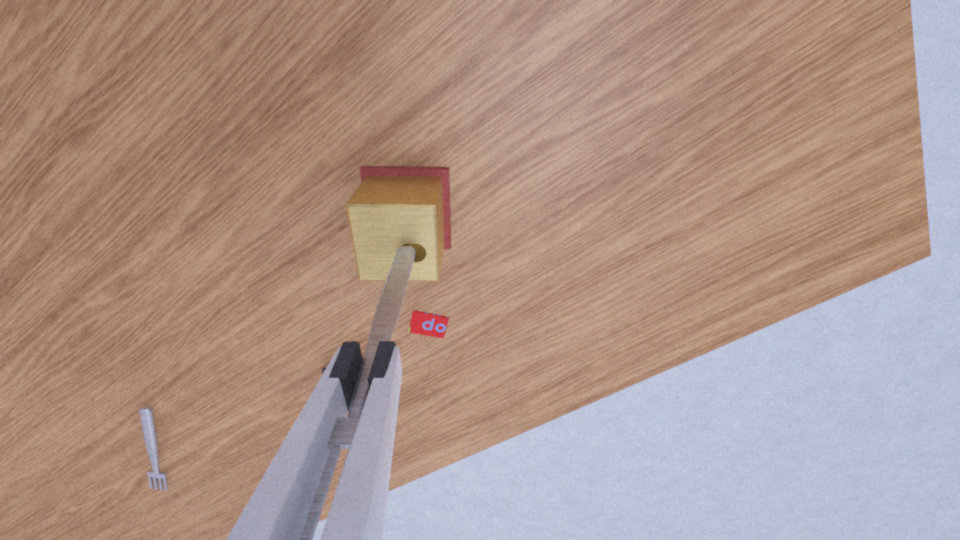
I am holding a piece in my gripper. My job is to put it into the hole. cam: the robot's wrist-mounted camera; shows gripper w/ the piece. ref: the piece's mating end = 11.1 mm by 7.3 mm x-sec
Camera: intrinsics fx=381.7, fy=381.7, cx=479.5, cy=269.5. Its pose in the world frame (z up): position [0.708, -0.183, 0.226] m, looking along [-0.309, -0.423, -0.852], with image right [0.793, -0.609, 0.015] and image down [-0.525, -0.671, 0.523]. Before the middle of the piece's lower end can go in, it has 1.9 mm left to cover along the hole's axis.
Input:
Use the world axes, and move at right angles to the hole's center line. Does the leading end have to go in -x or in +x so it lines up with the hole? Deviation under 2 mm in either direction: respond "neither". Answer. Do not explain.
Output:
neither
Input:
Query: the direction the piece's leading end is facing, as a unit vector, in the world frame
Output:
[0.00, 0.00, -1.00]
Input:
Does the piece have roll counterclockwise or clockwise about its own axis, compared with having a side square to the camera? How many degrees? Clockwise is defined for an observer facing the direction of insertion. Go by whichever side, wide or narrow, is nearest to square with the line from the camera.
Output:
Counterclockwise, 20 deg
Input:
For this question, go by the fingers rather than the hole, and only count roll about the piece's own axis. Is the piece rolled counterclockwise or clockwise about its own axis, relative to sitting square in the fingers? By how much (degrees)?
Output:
0 deg
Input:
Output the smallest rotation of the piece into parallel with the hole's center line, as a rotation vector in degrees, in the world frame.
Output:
[0, 0, 0]
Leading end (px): (407, 249)
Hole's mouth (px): (412, 253)
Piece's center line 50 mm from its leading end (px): (391, 298)
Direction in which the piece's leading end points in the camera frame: [-0.01, -0.52, 0.85]
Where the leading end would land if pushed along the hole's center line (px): (407, 247)
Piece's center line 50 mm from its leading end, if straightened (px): (391, 298)
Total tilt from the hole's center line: 0 deg
